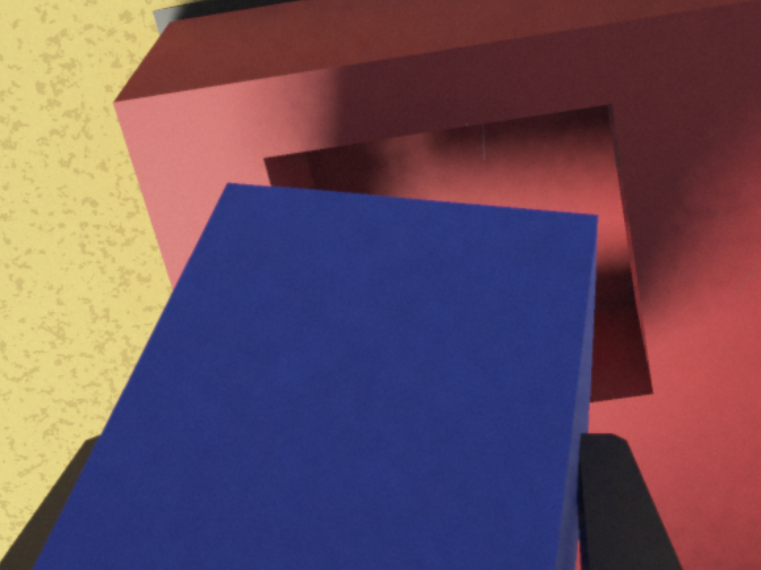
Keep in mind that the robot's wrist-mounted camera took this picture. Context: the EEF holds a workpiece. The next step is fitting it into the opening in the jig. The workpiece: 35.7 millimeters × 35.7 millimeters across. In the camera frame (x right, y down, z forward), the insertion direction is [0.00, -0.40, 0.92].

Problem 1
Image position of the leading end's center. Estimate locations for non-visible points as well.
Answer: [419, 326]
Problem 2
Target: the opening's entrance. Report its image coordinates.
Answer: [467, 281]
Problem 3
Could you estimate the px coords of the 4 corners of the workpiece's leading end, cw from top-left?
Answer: [234, 183], [593, 214], [583, 452], [277, 418]
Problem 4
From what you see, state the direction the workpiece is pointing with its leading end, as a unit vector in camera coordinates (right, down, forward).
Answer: [0.15, -0.59, 0.80]
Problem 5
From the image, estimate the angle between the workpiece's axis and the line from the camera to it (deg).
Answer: 48.2°
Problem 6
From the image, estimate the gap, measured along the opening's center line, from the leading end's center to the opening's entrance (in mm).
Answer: 13.6 mm
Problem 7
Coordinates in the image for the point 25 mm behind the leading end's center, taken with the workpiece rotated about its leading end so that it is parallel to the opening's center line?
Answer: [403, 494]
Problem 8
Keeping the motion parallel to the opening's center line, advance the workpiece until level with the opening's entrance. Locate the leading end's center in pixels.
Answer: [426, 258]
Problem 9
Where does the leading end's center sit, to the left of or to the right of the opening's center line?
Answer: left
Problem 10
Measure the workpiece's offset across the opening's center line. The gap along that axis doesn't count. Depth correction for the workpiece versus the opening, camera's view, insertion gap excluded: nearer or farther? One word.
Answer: farther
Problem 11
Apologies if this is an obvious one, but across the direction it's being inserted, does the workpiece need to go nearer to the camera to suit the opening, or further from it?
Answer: further
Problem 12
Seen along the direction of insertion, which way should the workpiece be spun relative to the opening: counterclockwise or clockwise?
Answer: It should be spun counterclockwise.
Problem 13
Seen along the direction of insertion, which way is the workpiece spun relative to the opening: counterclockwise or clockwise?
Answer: It's spun clockwise.
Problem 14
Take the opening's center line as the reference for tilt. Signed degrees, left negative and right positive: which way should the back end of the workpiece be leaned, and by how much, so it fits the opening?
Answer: +7.7°
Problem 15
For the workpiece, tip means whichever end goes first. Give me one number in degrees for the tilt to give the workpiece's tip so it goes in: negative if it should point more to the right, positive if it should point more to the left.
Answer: +7.7°
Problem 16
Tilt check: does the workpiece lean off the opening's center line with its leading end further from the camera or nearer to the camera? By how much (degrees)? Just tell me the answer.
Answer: nearer, 13.4°
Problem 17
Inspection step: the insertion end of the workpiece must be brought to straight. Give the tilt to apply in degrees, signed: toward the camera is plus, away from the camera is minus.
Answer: -13.4°
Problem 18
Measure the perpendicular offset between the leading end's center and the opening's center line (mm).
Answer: 5.5 mm
